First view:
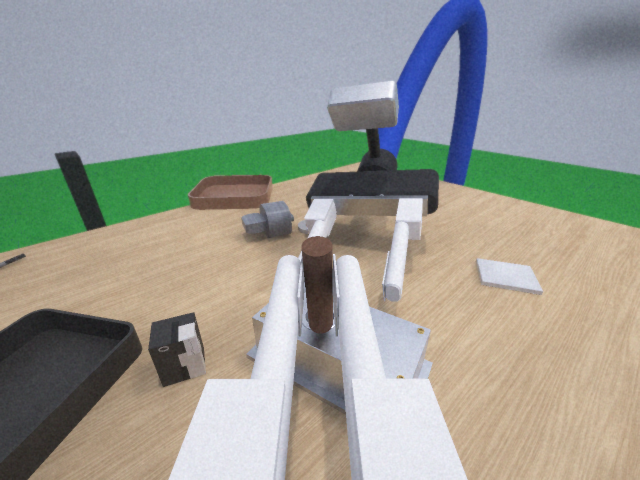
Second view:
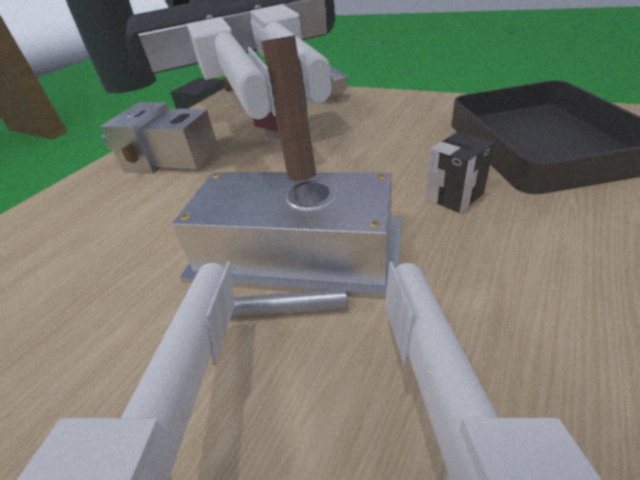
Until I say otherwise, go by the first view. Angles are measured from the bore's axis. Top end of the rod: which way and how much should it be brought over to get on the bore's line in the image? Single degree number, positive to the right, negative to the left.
2°
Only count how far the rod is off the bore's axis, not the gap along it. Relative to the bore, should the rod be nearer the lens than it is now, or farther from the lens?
Farther
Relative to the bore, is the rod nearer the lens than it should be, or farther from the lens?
Nearer
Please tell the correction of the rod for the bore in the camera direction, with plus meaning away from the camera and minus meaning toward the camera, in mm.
+11.6 mm
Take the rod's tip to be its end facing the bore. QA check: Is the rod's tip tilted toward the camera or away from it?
The tip is tilted 11° away from the camera.
